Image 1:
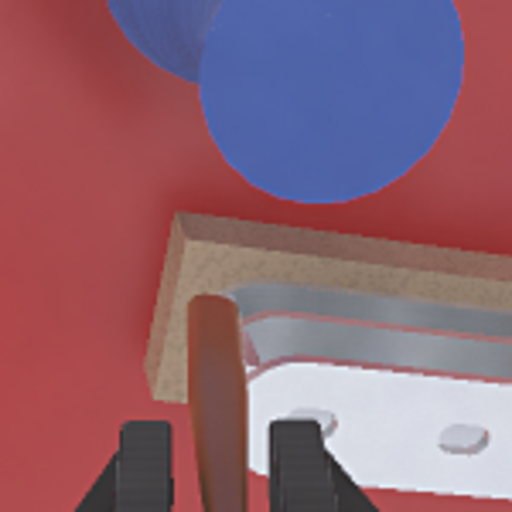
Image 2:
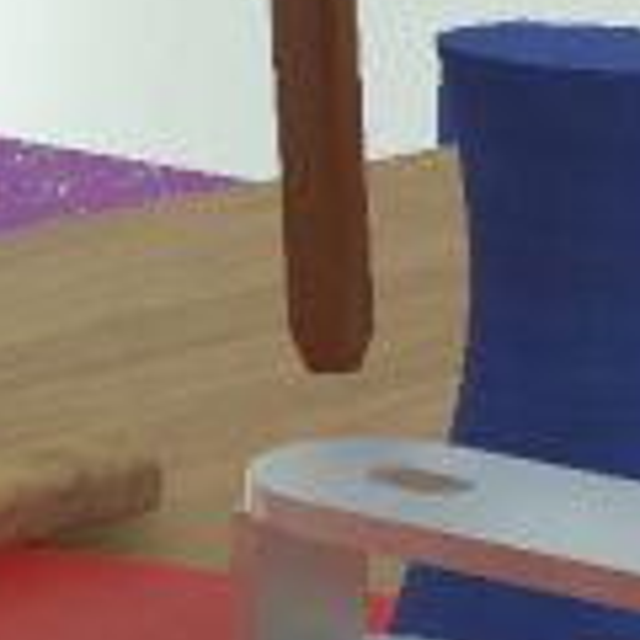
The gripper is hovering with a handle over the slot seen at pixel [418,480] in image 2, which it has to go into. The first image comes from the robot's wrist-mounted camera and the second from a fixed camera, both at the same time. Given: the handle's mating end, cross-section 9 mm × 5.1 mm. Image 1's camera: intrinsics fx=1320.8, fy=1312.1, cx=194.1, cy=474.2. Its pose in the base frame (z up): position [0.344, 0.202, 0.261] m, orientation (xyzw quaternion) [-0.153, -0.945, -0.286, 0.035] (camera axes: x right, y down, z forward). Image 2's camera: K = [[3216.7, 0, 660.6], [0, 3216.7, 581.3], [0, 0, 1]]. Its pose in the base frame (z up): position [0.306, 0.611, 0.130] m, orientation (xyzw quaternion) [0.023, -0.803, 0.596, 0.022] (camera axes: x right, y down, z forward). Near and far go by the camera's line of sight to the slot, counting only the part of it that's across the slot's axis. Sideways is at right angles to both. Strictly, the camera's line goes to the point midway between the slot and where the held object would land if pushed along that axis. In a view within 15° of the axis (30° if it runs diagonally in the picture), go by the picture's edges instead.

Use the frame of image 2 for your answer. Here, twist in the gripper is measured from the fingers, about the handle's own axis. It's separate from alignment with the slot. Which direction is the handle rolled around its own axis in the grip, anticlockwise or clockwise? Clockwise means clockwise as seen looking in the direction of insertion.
clockwise
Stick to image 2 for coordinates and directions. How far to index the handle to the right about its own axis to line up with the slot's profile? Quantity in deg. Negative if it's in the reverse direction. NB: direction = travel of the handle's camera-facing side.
-2
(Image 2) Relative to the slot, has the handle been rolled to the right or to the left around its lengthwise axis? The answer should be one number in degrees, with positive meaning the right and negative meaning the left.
2
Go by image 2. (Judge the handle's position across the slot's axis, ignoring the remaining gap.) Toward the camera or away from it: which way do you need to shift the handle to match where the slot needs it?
Toward
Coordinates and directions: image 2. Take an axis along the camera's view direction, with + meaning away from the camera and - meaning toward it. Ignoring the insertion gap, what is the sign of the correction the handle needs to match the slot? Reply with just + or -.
-
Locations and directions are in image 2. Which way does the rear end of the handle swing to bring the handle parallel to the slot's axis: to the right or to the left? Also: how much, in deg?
right, 5 degrees
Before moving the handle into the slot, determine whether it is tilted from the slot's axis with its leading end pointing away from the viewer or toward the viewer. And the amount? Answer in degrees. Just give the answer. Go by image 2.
toward, 10 degrees
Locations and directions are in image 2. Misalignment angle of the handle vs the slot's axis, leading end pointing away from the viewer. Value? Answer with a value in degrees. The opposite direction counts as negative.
-10
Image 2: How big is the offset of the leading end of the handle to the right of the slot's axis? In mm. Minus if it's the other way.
-8
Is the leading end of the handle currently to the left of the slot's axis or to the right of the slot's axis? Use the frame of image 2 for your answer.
left
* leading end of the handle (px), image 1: (212, 303)
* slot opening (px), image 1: (310, 424)
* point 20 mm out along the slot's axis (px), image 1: (336, 481)
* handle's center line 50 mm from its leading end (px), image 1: (219, 414)
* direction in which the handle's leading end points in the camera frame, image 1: [-0.01, -0.43, 0.90]
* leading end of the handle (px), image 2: (334, 371)
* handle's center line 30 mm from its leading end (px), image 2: (316, 61)
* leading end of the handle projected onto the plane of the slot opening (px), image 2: (333, 390)
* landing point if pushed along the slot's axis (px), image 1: (210, 298)
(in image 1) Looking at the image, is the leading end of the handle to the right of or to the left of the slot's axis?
left
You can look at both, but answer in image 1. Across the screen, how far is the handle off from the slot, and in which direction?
8 mm to the left
